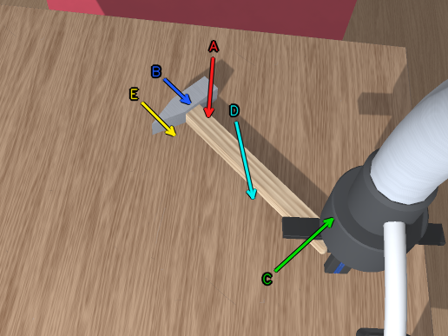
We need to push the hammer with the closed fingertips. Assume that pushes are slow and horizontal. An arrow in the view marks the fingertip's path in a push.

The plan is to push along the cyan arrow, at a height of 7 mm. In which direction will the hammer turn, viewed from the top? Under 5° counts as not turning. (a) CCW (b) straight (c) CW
c
